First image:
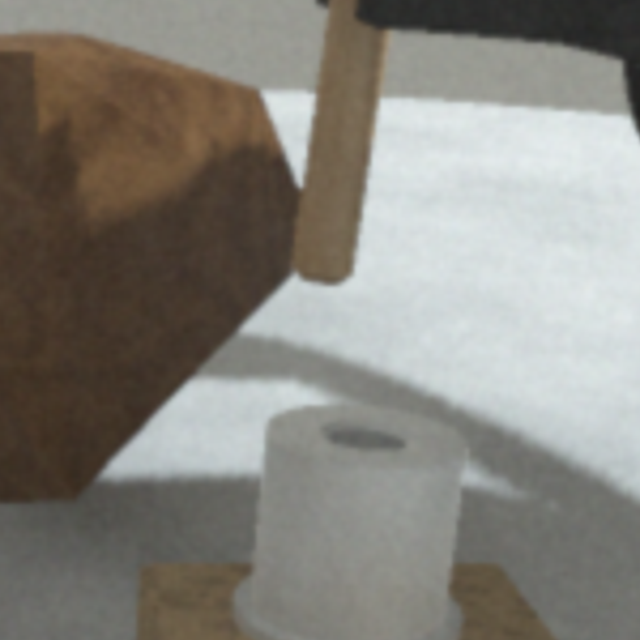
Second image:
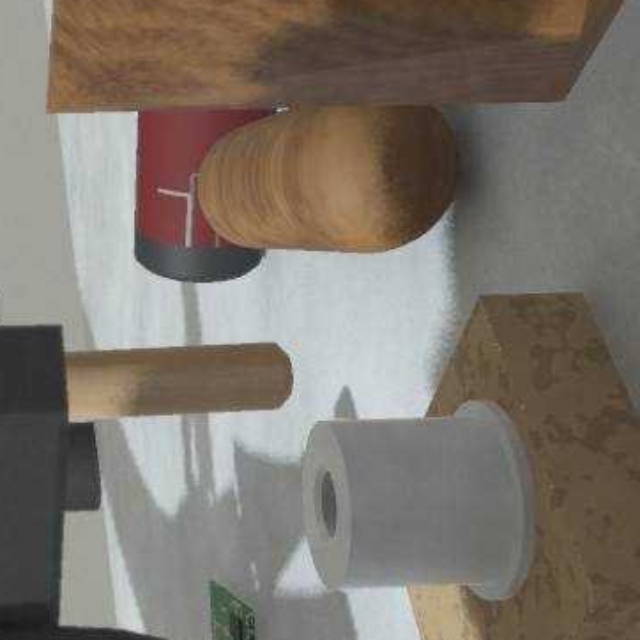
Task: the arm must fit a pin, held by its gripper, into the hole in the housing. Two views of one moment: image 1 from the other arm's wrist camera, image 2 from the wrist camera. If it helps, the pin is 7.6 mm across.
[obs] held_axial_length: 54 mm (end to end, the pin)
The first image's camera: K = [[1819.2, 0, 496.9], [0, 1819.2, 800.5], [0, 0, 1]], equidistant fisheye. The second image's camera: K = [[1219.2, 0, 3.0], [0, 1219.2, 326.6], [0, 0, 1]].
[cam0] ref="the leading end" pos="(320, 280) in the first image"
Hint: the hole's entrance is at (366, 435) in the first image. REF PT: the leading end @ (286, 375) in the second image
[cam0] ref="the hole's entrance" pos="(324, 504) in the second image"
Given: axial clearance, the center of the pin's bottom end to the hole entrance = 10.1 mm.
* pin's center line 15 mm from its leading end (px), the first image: (338, 157)
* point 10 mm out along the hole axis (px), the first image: (376, 345)
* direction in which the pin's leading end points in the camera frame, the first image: [-0.17, 0.88, 0.45]
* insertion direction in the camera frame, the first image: [-0.13, 0.87, 0.48]
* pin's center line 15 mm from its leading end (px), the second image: (152, 381)
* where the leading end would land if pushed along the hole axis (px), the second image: (375, 372)
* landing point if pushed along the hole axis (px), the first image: (312, 360)
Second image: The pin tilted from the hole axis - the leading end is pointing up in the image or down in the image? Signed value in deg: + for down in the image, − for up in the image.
-1
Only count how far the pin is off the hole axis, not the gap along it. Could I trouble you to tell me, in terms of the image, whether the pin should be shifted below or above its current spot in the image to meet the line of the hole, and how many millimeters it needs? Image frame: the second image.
Below, 16 mm
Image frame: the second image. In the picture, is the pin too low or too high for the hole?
It's too high in the picture.
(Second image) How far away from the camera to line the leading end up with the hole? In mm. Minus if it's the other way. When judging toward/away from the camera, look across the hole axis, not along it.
+23
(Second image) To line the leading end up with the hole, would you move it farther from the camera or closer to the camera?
farther
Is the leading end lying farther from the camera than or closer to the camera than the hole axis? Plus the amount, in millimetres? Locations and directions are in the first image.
27 mm farther
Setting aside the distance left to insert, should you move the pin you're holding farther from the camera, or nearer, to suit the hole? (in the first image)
Nearer
